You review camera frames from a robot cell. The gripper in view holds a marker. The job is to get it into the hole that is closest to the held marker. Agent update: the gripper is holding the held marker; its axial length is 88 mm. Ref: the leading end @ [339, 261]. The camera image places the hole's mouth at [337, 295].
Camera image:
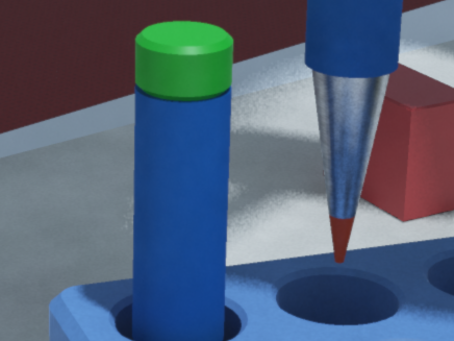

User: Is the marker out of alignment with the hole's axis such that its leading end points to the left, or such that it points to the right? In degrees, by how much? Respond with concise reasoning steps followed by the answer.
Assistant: Leading end at [339, 261]
30 mm back along its center line: [349, 95]
If it were straight, that would be at [349, 95]
The difference has a component of 0.2 px to the right
At about 6.1 px/mm, that's 0.2 / 6.1 = 0.0 mm
Its top leans asin(0.0 / 30) = 0° that way
Answer: 0°
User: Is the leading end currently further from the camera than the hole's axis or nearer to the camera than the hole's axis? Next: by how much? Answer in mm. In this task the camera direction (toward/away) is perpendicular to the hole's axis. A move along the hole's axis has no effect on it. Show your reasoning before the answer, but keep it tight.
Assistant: Leading end at [339, 261], hole at [337, 295]
Gap along the axis ≈ 6.1 mm
Pushed straight in, it lands at [337, 293]
Its miss has a component of 1.7 px further from the camera
Scale that way ≈ 2.49 px/mm
Offset = 1.7 / 2.49 = 0.7 mm
Answer: Further, 0.7 mm
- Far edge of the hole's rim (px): [339, 269]
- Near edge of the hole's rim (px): [336, 322]
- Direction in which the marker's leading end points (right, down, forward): [-0.02, 0.93, 0.37]
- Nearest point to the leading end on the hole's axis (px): [339, 263]
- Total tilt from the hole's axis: 0°
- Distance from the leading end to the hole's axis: 0.7 mm
